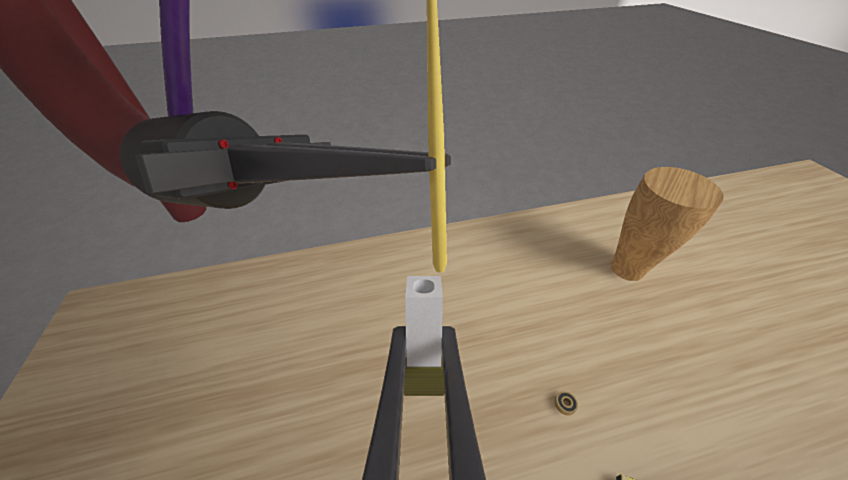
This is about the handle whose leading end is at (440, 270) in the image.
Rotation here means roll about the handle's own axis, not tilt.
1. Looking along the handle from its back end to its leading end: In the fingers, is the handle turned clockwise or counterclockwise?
Counterclockwise
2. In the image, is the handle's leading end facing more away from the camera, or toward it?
Away
